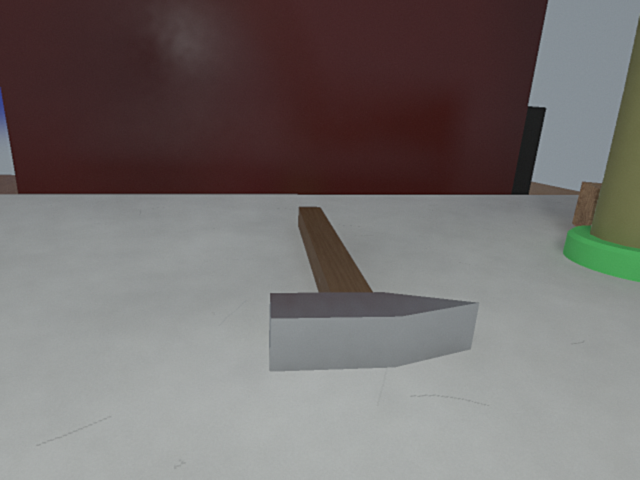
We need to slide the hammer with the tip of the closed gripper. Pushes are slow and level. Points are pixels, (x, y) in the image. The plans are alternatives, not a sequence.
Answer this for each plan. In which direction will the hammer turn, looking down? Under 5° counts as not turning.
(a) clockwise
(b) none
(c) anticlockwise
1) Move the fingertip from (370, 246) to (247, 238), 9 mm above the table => c
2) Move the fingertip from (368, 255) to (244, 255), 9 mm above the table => c
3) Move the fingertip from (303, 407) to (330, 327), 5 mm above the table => a
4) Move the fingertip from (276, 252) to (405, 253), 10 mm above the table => a
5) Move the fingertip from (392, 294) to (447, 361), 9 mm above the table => a
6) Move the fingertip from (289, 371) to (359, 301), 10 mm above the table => a
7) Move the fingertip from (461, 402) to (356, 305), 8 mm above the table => c
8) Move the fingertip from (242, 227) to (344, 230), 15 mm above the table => a
